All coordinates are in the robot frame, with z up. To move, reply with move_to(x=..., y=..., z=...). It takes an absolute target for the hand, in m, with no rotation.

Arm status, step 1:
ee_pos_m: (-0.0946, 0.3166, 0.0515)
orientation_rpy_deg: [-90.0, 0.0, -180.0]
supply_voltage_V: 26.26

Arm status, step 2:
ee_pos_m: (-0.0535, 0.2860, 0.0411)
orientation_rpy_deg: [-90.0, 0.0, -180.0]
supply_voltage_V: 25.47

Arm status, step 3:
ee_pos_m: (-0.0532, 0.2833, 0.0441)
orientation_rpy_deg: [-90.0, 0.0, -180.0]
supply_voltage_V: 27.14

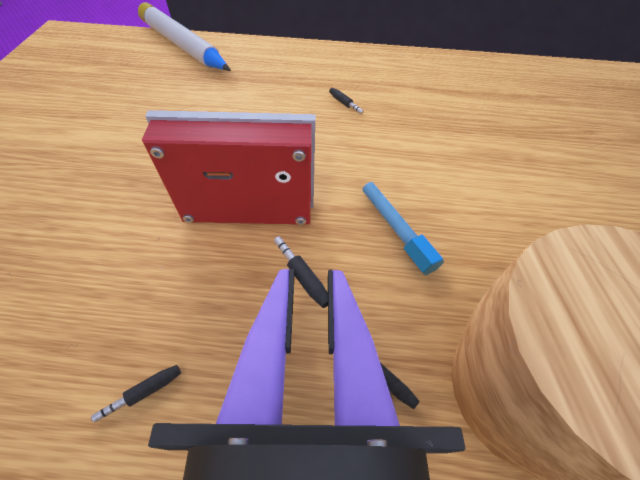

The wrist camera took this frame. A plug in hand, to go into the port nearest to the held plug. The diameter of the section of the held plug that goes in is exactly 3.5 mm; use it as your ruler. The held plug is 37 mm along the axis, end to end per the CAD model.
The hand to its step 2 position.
move_to(x=-0.0535, y=0.2860, z=0.0411)

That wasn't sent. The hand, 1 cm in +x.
move_to(x=-0.0432, y=0.2833, z=0.0441)
